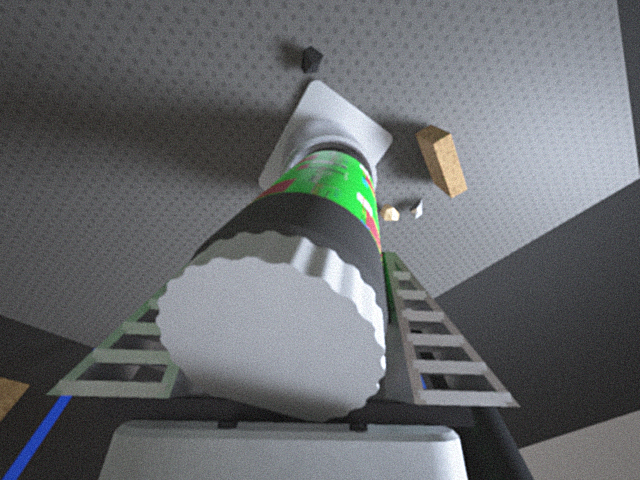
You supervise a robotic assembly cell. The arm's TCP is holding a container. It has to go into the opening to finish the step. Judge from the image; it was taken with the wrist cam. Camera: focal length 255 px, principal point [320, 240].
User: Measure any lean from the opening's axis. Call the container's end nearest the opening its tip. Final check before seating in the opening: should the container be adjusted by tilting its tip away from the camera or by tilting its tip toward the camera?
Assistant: It should be adjusted by tilting its tip 11° toward the camera.

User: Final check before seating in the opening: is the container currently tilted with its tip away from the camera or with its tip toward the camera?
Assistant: It is tilted with its tip 11° away from the camera.

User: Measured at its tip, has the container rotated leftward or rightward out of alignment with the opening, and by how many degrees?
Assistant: Rightward, 11°

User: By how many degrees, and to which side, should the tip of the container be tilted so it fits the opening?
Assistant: 11° to the left

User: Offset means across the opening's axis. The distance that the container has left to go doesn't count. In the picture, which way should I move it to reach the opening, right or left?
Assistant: left

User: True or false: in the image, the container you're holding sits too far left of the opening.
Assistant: False

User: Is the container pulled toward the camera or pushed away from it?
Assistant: pulled
